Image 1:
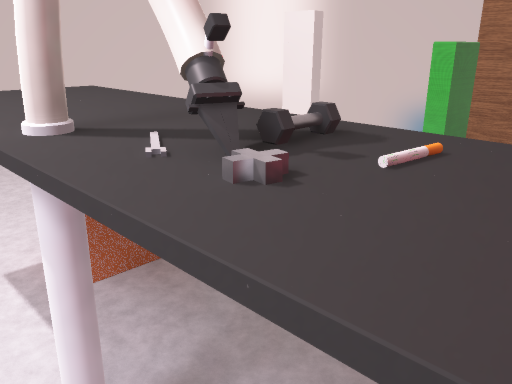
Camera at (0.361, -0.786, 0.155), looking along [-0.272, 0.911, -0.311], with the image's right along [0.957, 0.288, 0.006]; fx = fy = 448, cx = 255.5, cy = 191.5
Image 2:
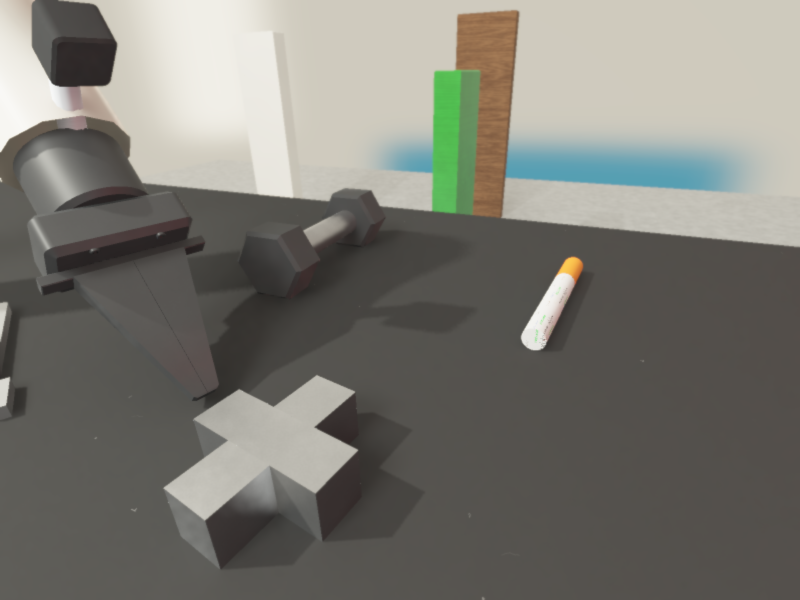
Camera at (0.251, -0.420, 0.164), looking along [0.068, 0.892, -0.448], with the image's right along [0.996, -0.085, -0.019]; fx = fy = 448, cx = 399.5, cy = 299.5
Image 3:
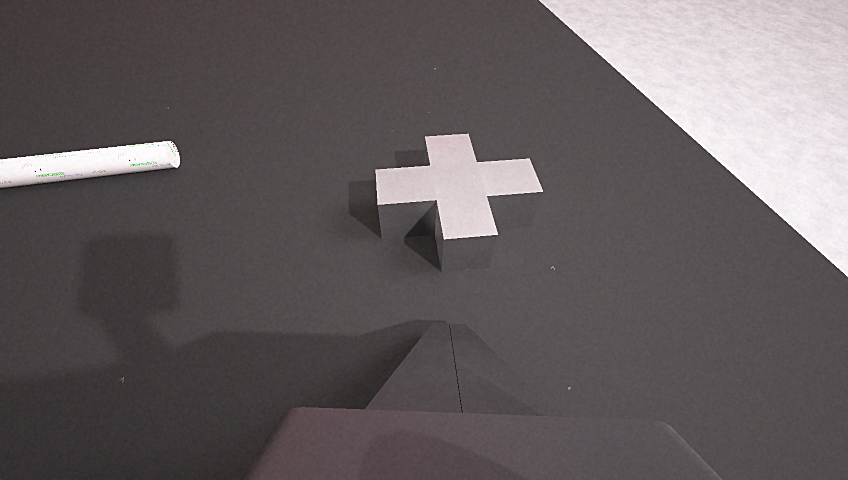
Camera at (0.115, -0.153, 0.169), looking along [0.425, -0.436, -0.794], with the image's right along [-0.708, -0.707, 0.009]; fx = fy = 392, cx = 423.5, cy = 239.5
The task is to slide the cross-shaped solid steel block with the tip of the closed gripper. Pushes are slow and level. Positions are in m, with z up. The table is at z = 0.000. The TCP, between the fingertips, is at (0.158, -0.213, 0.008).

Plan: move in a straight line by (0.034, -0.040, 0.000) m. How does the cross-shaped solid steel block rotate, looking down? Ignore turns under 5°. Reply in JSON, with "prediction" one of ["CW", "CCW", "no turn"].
{"prediction": "no turn"}
